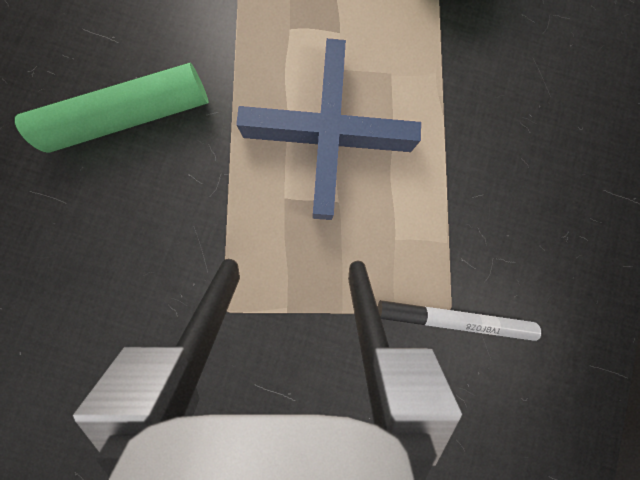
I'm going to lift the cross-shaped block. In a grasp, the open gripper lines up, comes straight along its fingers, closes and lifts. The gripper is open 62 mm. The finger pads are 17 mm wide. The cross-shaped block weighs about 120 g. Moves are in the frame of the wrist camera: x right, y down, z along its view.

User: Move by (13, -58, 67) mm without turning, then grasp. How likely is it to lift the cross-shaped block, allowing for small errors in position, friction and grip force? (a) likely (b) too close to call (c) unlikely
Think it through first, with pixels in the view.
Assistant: Open fingertips: (280, 189) and (355, 191)
Their height above the table: 33 mm
Way in: clear.
Between the pads: nothing. They close 6 mm short of it.
Answer: c

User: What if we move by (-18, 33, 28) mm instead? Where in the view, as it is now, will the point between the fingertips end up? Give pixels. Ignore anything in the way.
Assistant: (271, 314)

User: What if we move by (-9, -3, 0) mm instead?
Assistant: (279, 264)

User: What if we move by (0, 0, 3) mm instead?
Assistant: (294, 269)

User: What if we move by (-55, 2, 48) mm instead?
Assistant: (227, 265)

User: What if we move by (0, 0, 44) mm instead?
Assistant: (300, 263)

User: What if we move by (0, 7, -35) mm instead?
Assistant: (286, 294)

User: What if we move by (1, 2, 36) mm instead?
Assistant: (300, 267)

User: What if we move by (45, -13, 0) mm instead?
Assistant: (372, 247)
